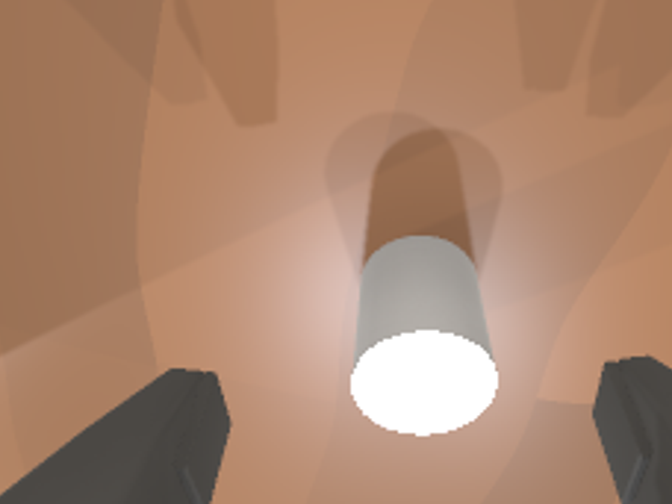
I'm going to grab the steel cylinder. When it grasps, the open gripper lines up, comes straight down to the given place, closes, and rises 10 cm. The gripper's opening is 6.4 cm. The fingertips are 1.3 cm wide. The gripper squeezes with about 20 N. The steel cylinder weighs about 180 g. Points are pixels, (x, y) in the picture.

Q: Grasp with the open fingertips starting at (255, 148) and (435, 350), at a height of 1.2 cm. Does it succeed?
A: No
